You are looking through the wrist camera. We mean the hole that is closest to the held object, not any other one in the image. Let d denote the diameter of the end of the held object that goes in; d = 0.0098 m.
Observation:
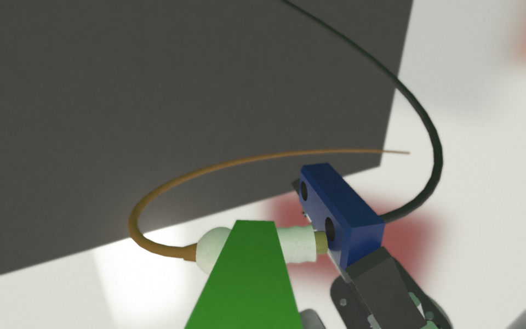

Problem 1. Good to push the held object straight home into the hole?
Not yet. Tilt the held object's back end 4° toward the bottom of the picture and 10° to the near side, pivoting on its tip. Move the held object 5.0 mm toward the top of the picture and 5.6 mm to the near side. Then slide it straight in.
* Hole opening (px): [329, 229]
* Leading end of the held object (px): [325, 242]
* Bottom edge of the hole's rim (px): [332, 241]
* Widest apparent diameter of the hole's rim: 25 px
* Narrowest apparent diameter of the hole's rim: 9 px
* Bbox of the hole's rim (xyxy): [325, 217, 335, 241]
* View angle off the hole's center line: 68°
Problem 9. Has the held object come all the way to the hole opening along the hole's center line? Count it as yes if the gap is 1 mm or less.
Yes
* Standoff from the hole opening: 1.0 mm
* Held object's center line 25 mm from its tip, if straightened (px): [269, 251]
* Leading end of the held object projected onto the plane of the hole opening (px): [327, 241]
